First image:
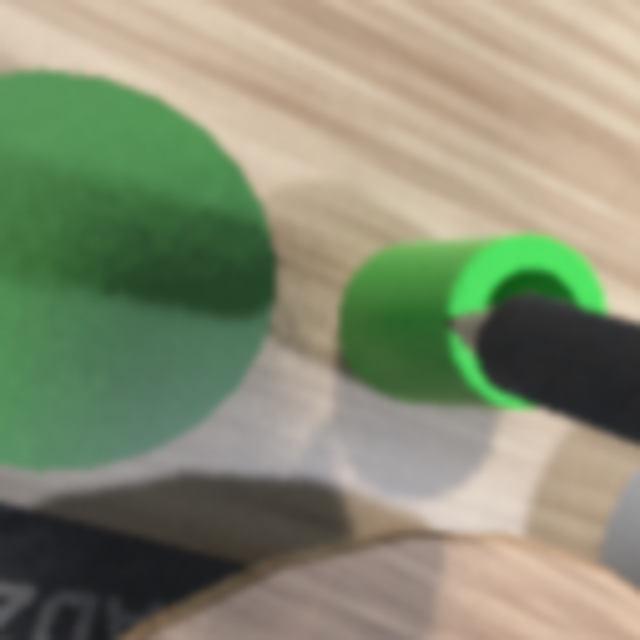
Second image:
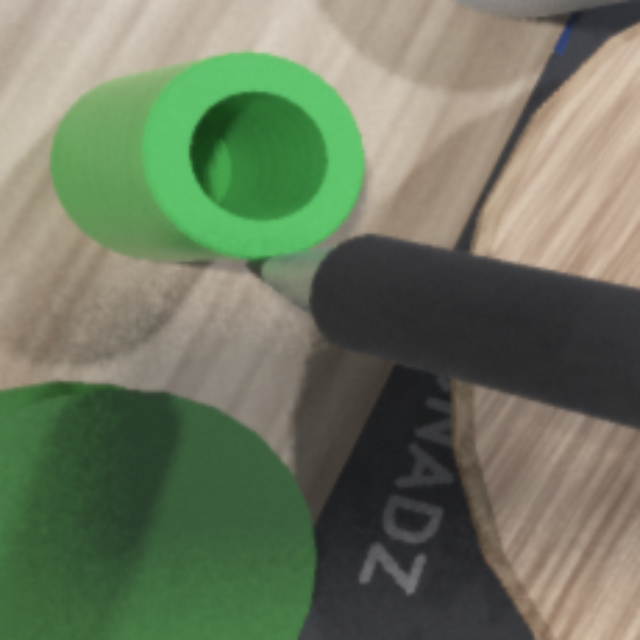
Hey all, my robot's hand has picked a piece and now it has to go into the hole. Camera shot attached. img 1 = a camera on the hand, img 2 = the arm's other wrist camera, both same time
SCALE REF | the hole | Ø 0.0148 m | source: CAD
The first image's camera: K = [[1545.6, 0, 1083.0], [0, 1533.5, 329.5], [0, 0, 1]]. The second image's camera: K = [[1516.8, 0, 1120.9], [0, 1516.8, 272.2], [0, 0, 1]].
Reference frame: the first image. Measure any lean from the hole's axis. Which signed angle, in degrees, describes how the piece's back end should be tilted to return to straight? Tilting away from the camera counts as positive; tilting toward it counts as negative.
+7°
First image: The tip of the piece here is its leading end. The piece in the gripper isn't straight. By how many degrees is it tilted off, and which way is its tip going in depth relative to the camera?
7°, tip away from the camera
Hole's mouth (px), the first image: x=533, y=322
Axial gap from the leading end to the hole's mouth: 1.2 mm
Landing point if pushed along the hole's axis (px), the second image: x=246, y=265
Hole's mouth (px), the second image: x=260, y=156
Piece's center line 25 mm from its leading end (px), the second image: x=384, y=296
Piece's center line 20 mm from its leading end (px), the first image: x=519, y=343
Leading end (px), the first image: x=449, y=320
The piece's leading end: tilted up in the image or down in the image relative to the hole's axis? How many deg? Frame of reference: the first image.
8° up
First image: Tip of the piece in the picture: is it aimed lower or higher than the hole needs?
higher
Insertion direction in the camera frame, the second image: [-0.78, 0.00, 0.62]
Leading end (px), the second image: x=251, y=264
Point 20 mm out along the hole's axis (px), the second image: x=342, y=147
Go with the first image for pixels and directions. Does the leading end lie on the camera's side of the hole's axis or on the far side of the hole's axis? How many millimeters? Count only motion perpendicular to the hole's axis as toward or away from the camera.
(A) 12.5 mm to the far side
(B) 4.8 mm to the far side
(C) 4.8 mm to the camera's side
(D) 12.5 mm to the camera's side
D
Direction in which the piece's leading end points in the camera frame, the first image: [-0.69, -0.14, 0.71]
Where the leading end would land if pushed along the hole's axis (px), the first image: x=444, y=320
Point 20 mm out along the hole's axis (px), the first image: x=624, y=321
